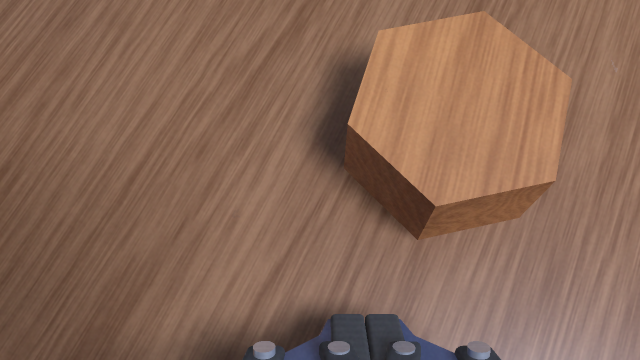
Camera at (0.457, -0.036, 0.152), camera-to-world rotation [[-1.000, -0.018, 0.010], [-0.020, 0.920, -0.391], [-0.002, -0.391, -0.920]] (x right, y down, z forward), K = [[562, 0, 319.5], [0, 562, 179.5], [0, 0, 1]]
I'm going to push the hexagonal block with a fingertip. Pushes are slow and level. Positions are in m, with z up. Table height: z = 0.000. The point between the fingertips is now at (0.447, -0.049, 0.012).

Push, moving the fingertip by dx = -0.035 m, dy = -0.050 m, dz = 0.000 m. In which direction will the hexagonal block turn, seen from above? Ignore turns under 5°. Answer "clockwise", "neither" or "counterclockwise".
counterclockwise

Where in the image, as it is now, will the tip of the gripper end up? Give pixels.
(489, 170)
